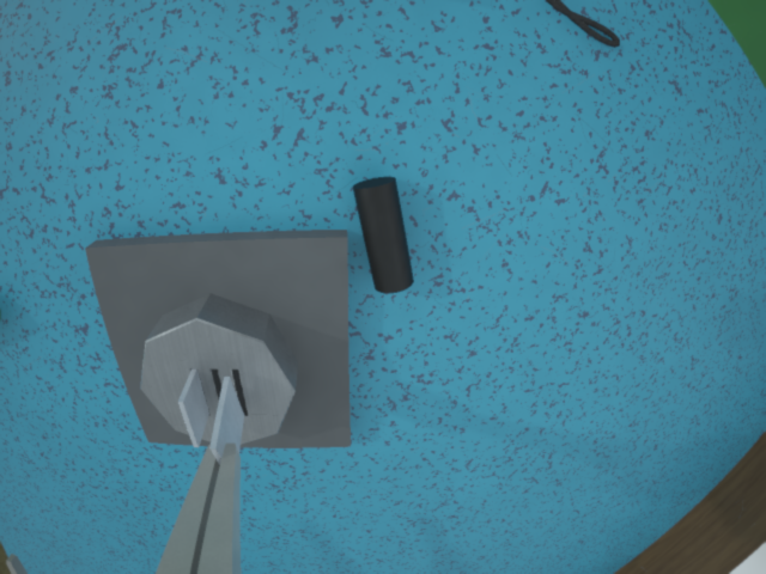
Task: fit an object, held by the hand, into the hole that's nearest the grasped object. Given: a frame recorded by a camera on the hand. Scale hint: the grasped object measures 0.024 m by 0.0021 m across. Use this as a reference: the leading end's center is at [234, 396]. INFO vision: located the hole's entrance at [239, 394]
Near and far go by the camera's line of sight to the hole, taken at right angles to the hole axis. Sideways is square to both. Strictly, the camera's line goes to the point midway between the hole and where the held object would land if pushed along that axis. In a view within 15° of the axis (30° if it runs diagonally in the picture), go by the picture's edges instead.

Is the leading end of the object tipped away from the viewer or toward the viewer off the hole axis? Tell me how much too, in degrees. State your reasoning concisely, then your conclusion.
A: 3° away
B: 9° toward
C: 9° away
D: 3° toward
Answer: If it were straight, the object would be seen about 43° from end-on
It's seen about 52° from end-on
Its back end leans 52 - 43 = 9° away from the viewer, so its leading end points toward the viewer
Final answer: B
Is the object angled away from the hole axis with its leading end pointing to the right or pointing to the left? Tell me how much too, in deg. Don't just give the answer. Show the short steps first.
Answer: Leading end at [234, 396]
20 mm back along its center line: [227, 439]
If it were straight, that would be at [225, 433]
The difference has a component of 3.6 px to the right
At about 2.79 px/mm, that's 3.6 / 2.79 = 1.3 mm
Its back end leans asin(1.3 / 20) = 4° that way, so its leading end points to the left
Final answer: 4° left
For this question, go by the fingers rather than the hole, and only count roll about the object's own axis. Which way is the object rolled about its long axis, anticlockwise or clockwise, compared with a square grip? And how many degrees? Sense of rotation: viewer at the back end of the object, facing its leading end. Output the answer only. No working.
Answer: 0°
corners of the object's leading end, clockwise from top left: [224, 376], [229, 376], [244, 415], [239, 415]
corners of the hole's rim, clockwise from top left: [231, 369], [238, 369], [248, 416], [241, 416]
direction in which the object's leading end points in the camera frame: [-0.11, -0.58, 0.81]
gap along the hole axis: 4.4 mm
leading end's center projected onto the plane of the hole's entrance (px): [236, 389]
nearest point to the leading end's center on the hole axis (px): [237, 401]
